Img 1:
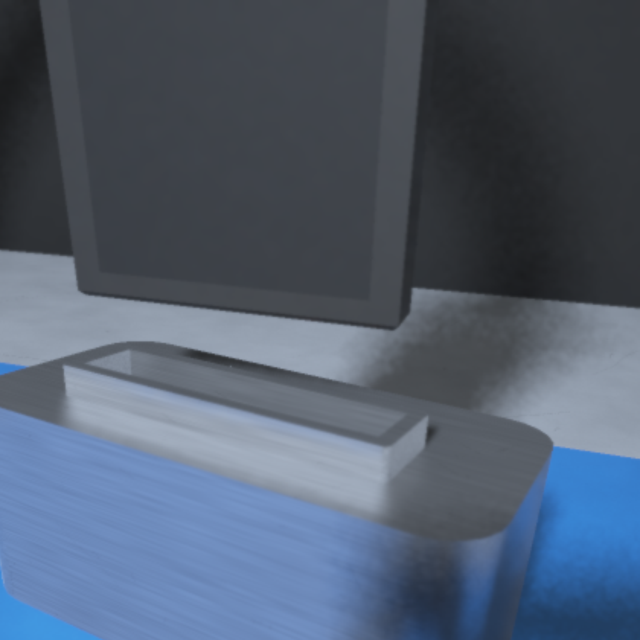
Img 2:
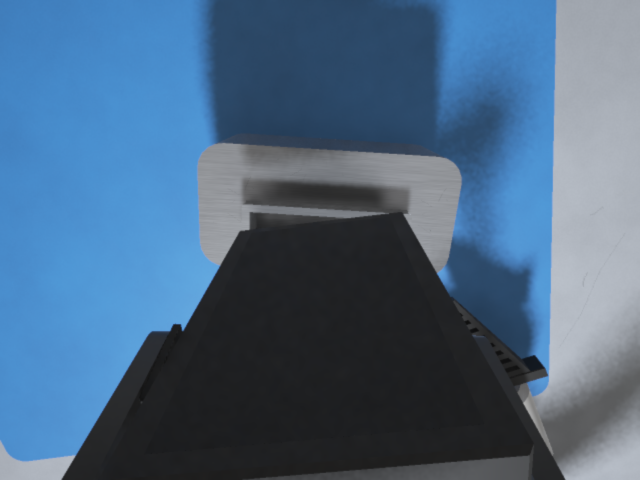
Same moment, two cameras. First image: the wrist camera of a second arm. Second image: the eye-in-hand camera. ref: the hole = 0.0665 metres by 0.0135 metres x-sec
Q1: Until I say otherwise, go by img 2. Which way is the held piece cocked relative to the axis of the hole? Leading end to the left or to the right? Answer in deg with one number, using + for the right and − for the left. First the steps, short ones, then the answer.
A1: Leading end at [321, 233]
50 mm back along its center line: [320, 296]
If it were straight, that would be at [321, 290]
The difference has a component of 1.7 px to the left
At about 3.56 px/mm, that's 1.7 / 3.56 = 0.5 mm
Its back end leans asin(0.5 / 50) = 1° that way, so its leading end points to the right
Final answer: +1

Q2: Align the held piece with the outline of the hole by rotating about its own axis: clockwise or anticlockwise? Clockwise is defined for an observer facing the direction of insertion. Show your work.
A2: Across its leading end, its midline runs from [245, 242] to [399, 224]
Matched to the hole, that would run from [243, 228] to [399, 238]
So it's rolled about 11° anticlockwise
Final answer: Clockwise

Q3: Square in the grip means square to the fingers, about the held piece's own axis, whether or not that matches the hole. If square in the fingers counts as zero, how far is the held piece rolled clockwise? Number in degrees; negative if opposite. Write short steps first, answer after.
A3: Across its leading end, its midline runs from [245, 242] to [399, 224]
Square in the fingers, that would run from [244, 231] to [399, 234]
So it's rolled about 8° anticlockwise
Final answer: -8

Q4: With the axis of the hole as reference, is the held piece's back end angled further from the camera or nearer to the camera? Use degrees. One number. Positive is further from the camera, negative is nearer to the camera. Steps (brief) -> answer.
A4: If it were straight, the held piece would be seen about 19° from end-on
It's seen about 21° from end-on
Its back end leans 21 - 19 = 2° further from the camera, so its leading end points nearer to the camera
Final answer: +2

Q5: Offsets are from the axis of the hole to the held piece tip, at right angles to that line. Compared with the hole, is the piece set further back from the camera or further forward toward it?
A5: Further forward

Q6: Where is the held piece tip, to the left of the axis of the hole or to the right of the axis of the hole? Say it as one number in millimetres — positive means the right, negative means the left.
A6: -1.7

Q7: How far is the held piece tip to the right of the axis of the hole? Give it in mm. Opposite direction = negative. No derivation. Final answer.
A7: -1.7
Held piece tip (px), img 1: [240, 306]
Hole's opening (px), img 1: [236, 387]
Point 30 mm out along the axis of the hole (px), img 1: [236, 224]
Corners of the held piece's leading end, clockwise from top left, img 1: [86, 295], [111, 286], [403, 318], [393, 330]
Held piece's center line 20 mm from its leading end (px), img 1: [237, 194]
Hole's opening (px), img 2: [325, 231]
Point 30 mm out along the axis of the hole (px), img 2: [326, 257]
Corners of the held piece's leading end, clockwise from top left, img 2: [243, 232], [399, 213], [400, 234], [247, 252]
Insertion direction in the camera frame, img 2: [0.00, -0.32, 0.95]
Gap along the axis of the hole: 14.7 mm
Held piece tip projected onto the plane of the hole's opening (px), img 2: [321, 222]
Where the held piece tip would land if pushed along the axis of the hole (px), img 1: [239, 379]
